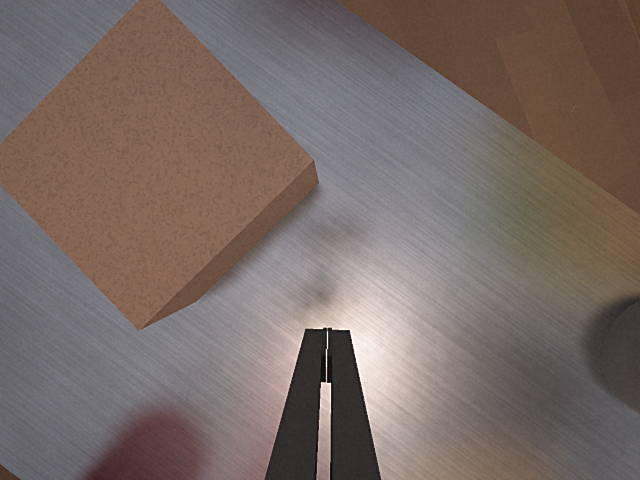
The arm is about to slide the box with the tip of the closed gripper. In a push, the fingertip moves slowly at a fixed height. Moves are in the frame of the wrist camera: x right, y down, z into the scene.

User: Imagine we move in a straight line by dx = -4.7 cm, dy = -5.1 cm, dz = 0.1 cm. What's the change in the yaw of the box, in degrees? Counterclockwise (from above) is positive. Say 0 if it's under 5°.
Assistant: 0
